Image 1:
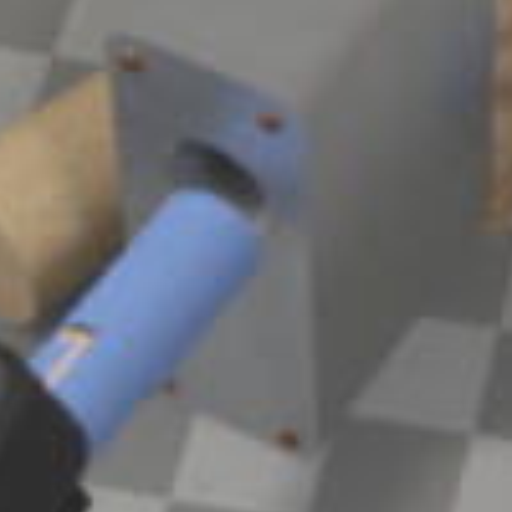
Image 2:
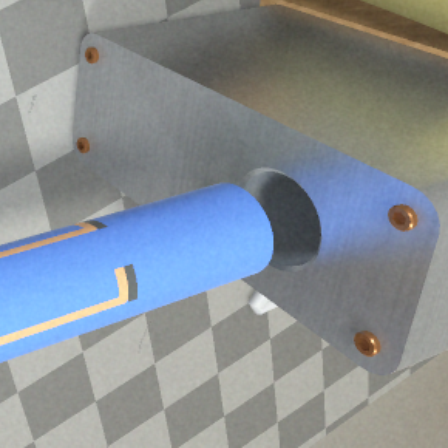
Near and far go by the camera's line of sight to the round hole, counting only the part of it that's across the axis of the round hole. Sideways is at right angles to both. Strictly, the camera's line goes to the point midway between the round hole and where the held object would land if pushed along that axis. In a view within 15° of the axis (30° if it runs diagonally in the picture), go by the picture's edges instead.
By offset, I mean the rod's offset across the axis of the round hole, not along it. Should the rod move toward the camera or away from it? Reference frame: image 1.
toward
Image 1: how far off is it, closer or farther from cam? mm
farther, 2.3 mm
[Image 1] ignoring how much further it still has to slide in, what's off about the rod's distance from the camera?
it's too far
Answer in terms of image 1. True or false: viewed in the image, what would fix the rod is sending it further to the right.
False
